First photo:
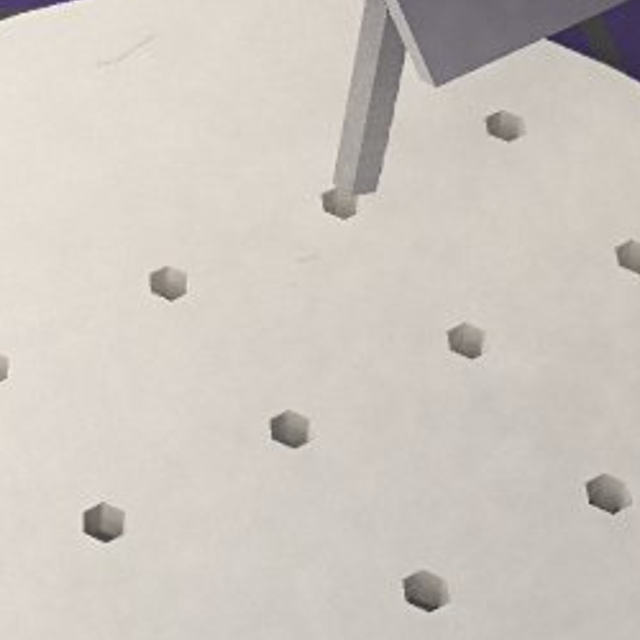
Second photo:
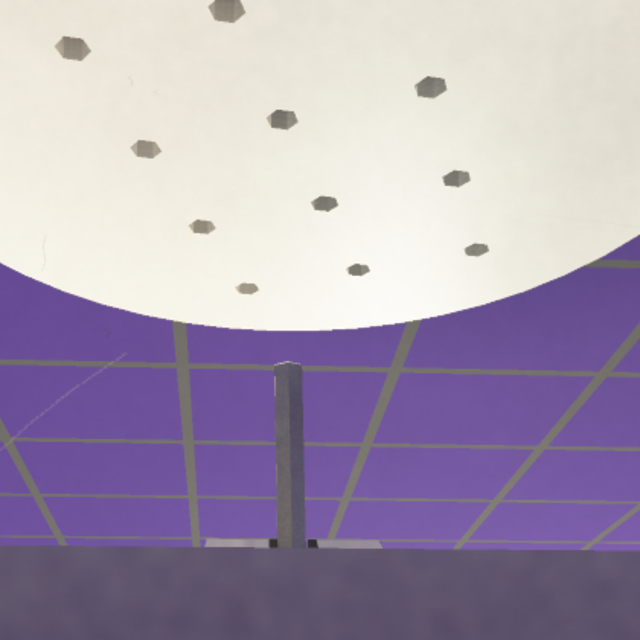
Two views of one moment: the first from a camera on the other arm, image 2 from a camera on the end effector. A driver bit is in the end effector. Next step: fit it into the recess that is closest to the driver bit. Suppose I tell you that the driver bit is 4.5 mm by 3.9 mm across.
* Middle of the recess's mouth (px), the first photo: (291, 429)
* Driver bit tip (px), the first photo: (356, 180)
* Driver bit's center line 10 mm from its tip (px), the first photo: (371, 104)
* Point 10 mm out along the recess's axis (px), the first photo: (306, 372)
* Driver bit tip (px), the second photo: (287, 366)
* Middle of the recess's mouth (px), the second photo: (282, 119)
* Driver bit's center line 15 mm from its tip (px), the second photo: (289, 468)
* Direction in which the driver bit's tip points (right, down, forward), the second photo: [-0.02, -0.98, 0.17]
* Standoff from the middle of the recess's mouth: 40 mm
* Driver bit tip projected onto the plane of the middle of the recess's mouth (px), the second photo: (286, 121)
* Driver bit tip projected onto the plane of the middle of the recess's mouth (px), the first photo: (290, 434)
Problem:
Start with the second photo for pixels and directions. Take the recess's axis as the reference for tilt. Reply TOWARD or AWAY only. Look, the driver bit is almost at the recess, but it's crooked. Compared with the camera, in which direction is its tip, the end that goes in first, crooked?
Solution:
TOWARD
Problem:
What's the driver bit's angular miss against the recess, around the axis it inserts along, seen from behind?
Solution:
19 degrees clockwise
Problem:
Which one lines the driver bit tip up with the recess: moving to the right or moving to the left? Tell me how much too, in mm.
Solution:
1 mm left
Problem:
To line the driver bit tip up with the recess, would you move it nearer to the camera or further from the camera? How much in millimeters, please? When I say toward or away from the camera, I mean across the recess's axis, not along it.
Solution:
0 mm
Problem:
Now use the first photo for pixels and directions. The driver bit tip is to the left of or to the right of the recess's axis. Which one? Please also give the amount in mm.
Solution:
0 mm
